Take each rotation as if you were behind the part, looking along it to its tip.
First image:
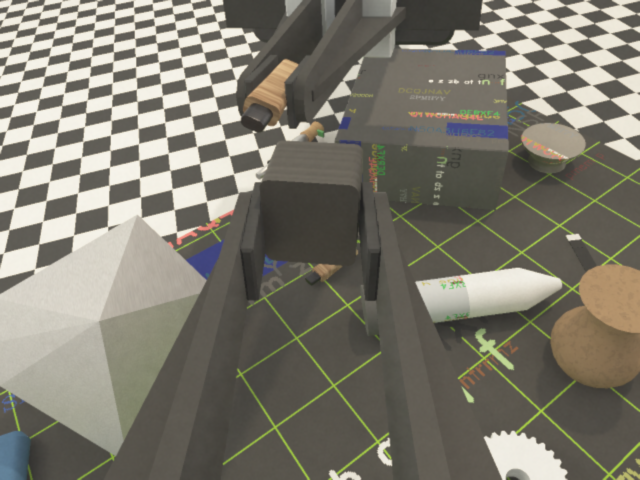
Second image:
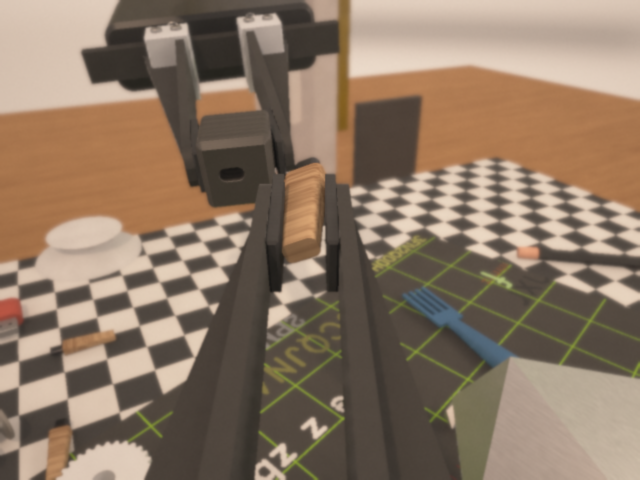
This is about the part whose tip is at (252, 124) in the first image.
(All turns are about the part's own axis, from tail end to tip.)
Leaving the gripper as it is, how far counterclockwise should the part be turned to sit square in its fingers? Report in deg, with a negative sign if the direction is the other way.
-22.4
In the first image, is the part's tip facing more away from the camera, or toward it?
Toward
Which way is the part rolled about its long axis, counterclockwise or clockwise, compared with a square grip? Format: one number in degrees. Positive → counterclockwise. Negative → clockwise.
22.4
